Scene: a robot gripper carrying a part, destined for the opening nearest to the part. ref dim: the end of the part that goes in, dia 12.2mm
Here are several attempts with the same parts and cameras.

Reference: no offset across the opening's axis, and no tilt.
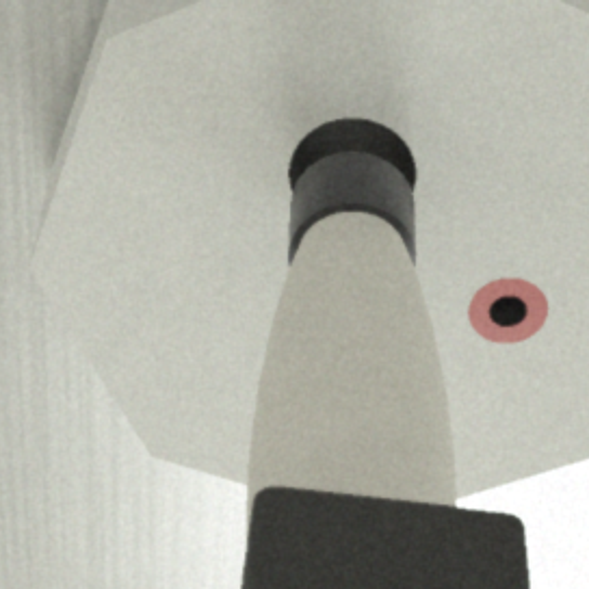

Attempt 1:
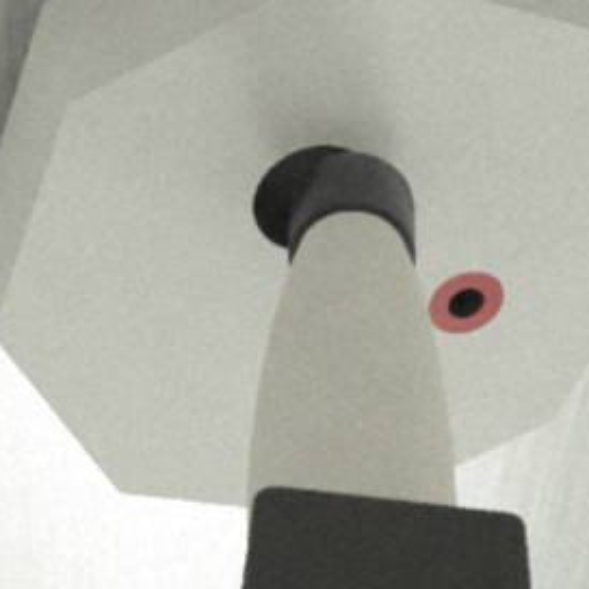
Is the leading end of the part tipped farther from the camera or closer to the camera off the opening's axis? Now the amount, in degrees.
Farther, 9°
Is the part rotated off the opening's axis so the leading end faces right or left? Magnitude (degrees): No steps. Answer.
Right, 12°
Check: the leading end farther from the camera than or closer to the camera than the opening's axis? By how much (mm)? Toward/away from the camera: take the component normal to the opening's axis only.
Closer, 1 mm
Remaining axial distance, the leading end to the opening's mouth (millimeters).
3 mm

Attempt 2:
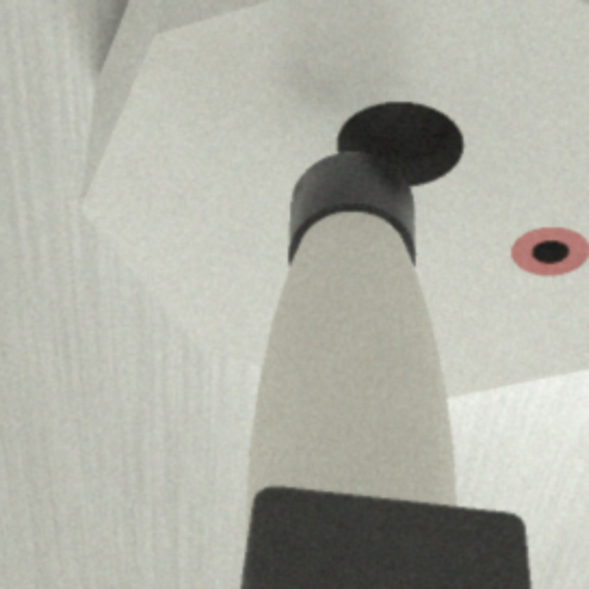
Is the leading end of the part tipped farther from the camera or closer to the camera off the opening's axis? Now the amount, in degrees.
Farther, 18°
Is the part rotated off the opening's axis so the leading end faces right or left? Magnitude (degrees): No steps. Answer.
Left, 1°
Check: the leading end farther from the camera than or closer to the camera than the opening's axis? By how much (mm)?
Closer, 1 mm
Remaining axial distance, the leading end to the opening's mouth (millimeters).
8 mm

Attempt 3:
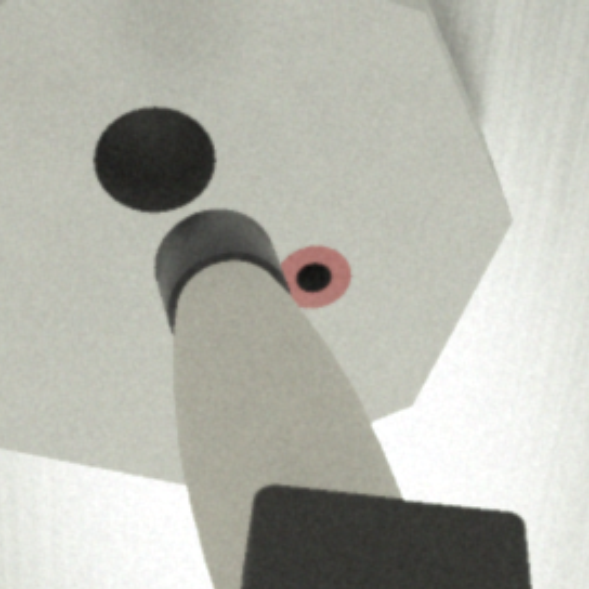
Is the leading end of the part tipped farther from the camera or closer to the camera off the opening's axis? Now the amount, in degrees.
Farther, 6°
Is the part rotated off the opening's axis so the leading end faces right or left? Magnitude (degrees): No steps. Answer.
Left, 5°
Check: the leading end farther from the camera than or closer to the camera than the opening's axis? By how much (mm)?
Farther, 1 mm
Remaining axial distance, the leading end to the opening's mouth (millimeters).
17 mm

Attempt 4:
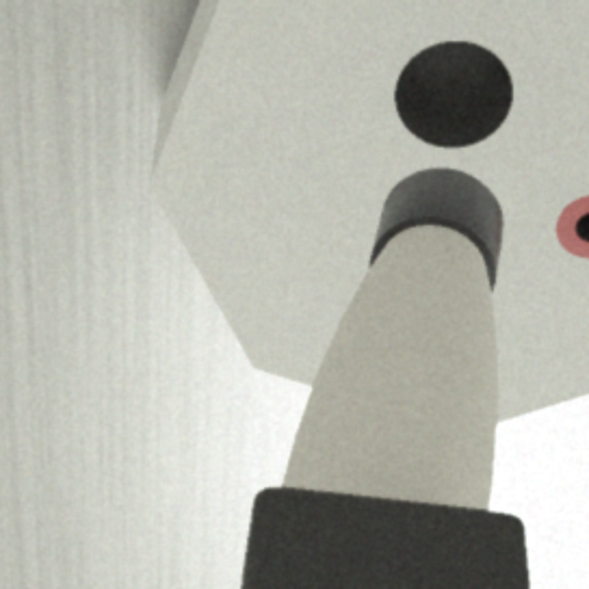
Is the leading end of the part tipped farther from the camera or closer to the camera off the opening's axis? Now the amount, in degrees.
Farther, 2°
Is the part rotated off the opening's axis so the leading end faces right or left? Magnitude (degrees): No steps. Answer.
Right, 8°
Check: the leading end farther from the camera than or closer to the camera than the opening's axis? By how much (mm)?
0 mm
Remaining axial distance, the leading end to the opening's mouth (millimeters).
25 mm

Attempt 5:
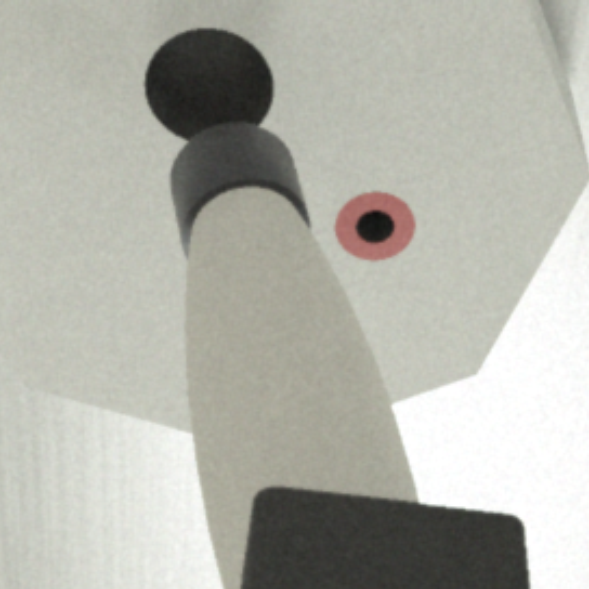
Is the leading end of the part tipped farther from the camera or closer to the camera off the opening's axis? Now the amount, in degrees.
Closer, 3°
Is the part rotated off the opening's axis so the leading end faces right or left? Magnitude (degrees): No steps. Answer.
Left, 9°
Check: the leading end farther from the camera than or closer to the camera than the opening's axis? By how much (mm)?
Farther, 3 mm
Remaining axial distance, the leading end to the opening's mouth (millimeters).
11 mm

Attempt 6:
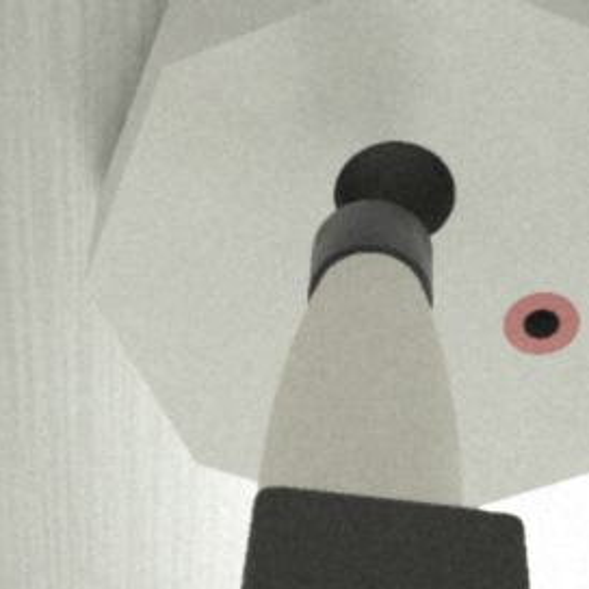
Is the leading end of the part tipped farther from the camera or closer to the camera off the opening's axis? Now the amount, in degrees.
Farther, 5°
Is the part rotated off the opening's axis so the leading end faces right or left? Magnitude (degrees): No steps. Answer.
Right, 2°
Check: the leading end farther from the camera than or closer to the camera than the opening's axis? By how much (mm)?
Closer, 1 mm
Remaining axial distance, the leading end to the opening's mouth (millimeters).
11 mm

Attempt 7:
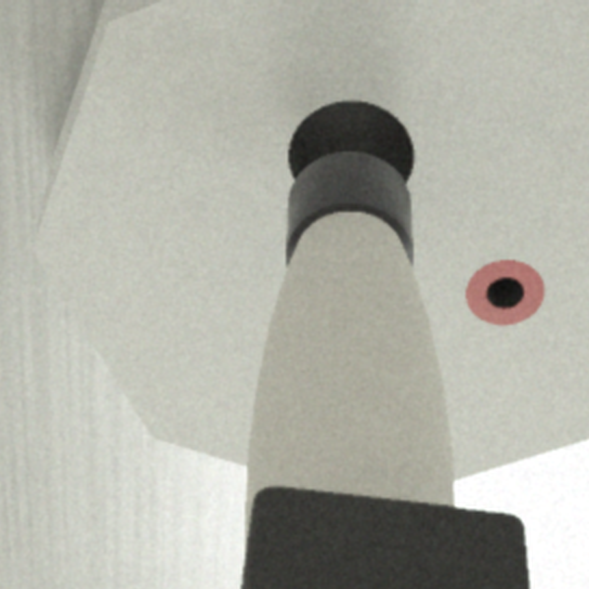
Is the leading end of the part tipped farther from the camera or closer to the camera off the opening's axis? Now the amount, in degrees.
0°
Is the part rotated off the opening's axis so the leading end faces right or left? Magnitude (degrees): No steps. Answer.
0°
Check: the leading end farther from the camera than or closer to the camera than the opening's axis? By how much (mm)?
0 mm
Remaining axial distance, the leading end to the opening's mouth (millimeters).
8 mm
